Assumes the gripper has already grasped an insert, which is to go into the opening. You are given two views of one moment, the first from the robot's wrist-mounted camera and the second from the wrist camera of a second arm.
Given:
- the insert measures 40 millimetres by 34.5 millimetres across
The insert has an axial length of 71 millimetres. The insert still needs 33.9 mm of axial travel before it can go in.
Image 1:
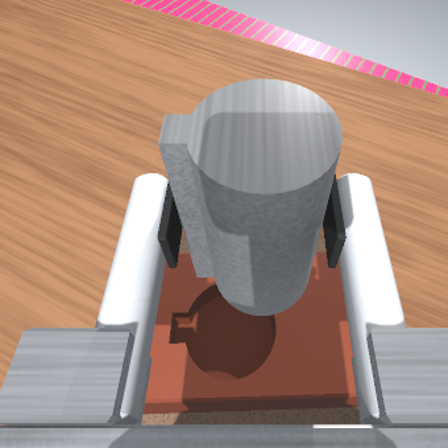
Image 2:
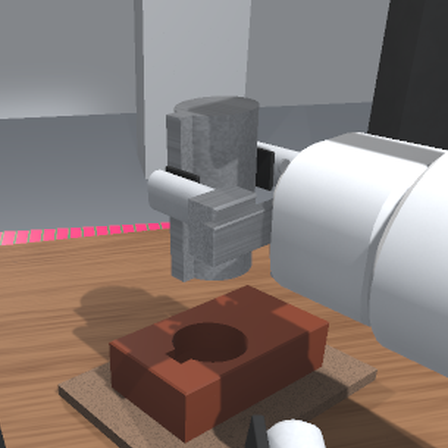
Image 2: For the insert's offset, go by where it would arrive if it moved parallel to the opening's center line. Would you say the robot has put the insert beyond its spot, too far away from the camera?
Yes

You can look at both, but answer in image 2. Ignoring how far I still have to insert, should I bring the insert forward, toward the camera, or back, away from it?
I should bring it forward.

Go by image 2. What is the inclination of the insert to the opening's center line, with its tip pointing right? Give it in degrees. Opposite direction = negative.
2

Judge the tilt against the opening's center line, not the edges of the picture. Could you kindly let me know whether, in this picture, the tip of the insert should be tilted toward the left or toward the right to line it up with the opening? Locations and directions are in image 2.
The tip should be tilted toward the left.

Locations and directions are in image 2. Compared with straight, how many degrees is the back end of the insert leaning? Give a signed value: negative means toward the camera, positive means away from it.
-2°

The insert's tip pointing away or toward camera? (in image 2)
away

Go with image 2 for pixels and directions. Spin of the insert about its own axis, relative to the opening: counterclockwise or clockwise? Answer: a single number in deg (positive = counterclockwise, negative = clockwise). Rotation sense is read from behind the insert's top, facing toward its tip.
-2

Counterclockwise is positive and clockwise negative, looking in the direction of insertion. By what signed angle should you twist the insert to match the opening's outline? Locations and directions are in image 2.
+2°
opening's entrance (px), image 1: [230, 326]
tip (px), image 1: [261, 265]
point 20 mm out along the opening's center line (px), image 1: [230, 309]
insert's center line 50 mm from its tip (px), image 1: [263, 184]
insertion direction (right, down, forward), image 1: [-0.05, 0.68, 0.73]
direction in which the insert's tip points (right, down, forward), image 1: [0.00, 0.68, 0.73]
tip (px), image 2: [214, 263]
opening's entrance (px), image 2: [210, 341]
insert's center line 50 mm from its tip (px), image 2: [215, 158]
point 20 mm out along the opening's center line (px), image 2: [211, 304]
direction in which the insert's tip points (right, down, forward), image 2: [0.07, 0.83, 0.56]
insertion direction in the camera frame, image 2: [0.03, 0.84, 0.54]
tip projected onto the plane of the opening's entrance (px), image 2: [211, 325]
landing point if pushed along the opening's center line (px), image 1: [257, 299]

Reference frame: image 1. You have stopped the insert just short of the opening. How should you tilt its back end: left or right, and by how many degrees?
Right, 3°

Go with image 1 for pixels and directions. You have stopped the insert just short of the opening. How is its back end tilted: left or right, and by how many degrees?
Left, 3°
